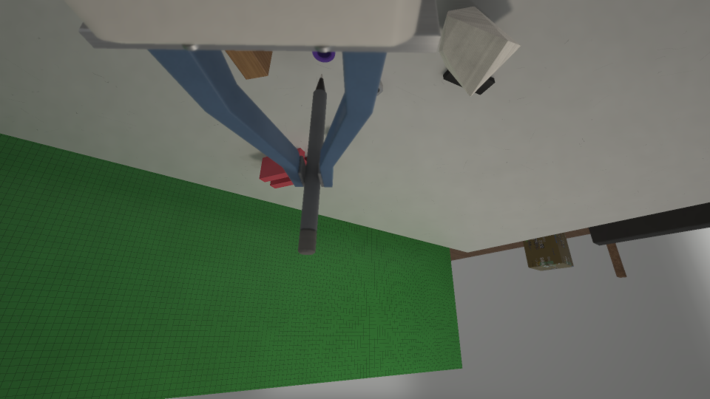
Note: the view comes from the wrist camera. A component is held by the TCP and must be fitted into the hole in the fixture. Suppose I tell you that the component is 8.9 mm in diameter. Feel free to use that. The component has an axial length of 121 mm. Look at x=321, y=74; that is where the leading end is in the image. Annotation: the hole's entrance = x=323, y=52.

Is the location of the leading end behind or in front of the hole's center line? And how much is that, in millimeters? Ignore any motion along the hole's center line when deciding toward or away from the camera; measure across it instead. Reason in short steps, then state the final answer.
Leading end at x=321, y=74, hole at x=323, y=52
Gap along the axis ≈ 20.0 mm
Pushed straight in, it lands at x=323, y=52
Its miss has a component of 0.0 px away from the viewer
Scale that way ≈ 1.22 px/mm
Offset = 0.0 / 1.22 = 0.0 mm
So: 0.0 mm
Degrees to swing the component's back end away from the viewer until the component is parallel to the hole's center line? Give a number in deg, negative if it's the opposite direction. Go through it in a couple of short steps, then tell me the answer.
Leading end at x=321, y=74
50 mm back along its center line: x=316, y=136
If it were straight, that would be at x=316, y=136
The difference has a component of 0.3 px away from the viewer
At about 0.98 px/mm, that's 0.3 / 0.98 = 0.3 mm
Its back end leans asin(0.3 / 50) = 0° that way
So: 0
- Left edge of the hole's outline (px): x=316, y=51
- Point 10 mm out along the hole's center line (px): x=322, y=63
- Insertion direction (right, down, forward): [0.02, -0.92, 0.39]
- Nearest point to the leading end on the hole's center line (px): x=321, y=74
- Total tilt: 0°
